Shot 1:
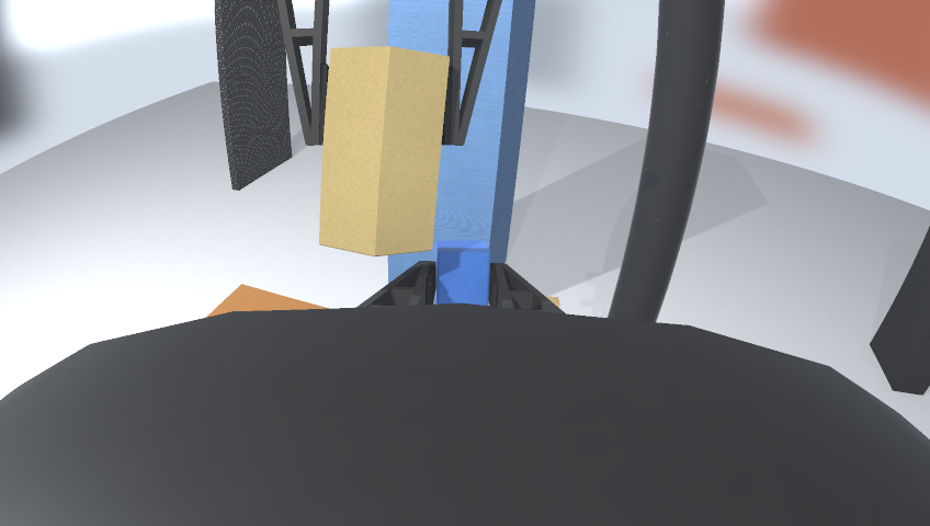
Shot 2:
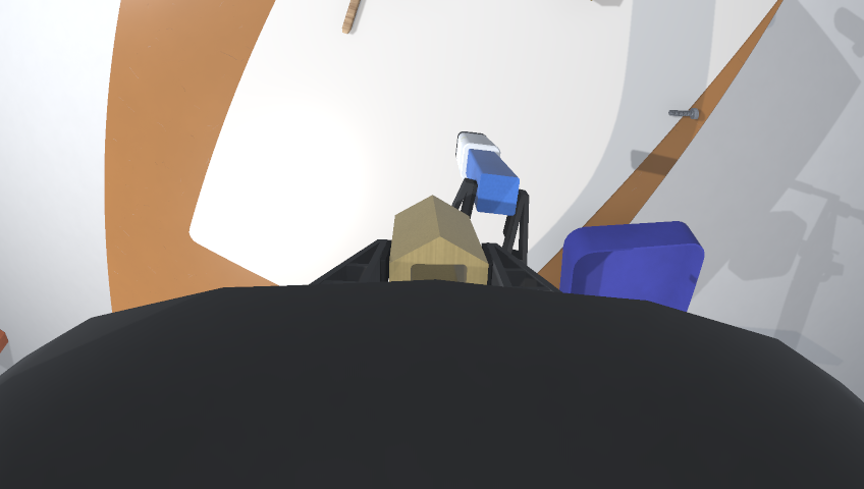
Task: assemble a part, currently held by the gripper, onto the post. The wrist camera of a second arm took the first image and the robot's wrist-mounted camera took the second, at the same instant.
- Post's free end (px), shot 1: (462, 246)
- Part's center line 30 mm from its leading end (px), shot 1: (386, 99)
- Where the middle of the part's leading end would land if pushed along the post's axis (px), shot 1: (376, 260)
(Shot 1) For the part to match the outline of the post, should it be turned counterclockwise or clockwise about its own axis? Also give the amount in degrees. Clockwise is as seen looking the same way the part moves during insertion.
Clockwise, 4°
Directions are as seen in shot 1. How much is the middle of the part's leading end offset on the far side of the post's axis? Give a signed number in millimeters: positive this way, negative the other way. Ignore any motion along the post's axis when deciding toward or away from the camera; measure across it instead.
-14.4
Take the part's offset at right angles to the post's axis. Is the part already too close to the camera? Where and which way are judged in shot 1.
Yes
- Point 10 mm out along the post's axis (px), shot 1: (463, 206)
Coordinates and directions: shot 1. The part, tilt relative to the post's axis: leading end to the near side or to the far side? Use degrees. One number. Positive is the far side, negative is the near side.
1
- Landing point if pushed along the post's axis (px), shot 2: (431, 231)
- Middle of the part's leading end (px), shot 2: (431, 235)
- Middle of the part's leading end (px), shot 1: (376, 240)
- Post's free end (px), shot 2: (498, 194)
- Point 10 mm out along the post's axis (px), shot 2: (502, 202)
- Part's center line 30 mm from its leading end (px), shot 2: (436, 273)
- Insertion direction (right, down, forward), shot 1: [-0.03, 0.97, 0.26]
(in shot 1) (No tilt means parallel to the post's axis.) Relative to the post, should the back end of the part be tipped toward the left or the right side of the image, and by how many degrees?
Toward the left side, 4 degrees
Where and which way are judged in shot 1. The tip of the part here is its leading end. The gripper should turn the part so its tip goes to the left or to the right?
So the tip goes to the right.
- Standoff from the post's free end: 4.5 mm
